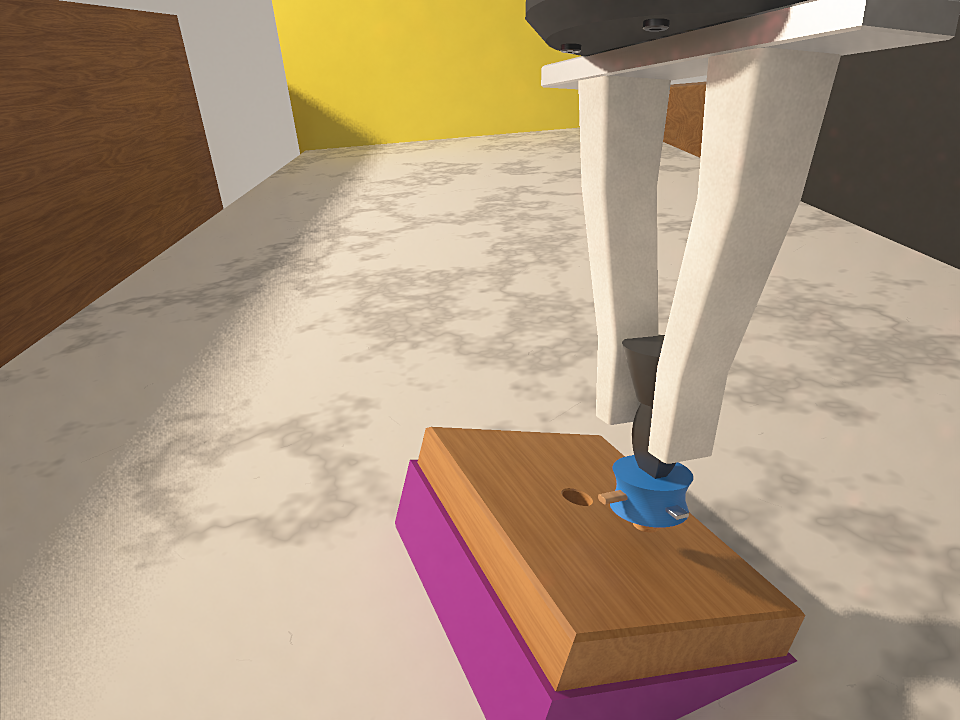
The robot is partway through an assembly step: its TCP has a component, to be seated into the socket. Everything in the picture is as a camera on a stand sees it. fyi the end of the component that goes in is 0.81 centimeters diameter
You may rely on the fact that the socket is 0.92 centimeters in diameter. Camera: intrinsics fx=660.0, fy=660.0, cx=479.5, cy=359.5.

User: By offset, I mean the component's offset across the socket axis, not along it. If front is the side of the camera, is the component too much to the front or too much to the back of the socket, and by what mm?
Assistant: Too much to the front, 9.6 mm.
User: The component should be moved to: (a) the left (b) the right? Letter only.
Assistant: a
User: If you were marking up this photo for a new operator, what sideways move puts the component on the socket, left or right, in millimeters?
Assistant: Left, 21.7 mm
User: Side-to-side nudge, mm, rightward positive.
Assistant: -21.7 mm
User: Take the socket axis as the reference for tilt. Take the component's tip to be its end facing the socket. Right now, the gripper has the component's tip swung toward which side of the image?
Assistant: Right
